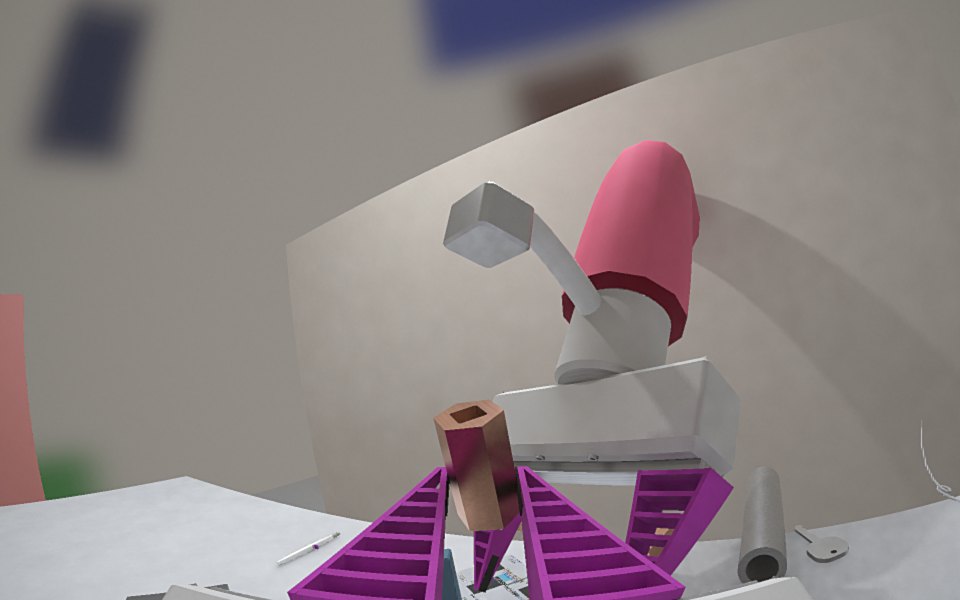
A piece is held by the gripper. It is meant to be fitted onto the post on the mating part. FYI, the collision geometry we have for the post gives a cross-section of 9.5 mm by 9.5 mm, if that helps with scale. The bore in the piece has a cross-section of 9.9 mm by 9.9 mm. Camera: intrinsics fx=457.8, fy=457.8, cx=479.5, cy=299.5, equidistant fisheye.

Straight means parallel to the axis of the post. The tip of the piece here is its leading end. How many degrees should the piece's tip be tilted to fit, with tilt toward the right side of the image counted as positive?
-3°
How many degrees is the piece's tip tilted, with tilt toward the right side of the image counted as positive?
3°
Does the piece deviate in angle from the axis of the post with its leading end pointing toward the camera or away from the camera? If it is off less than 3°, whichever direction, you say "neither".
away
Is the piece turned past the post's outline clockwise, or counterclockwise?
counterclockwise
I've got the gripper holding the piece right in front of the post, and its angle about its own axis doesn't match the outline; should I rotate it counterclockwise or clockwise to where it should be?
Rotate it 21° clockwise.
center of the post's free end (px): x=436, y=554
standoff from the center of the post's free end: 10.9 mm
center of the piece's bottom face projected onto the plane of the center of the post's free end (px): x=494, y=540
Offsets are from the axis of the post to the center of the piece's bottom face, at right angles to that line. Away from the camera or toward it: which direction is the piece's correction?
Toward the camera.
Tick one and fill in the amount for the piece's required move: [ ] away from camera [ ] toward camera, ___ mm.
Toward camera, 3.1 mm
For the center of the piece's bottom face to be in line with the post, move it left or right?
left
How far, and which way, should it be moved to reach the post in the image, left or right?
21.1 mm left
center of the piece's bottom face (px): x=489, y=513
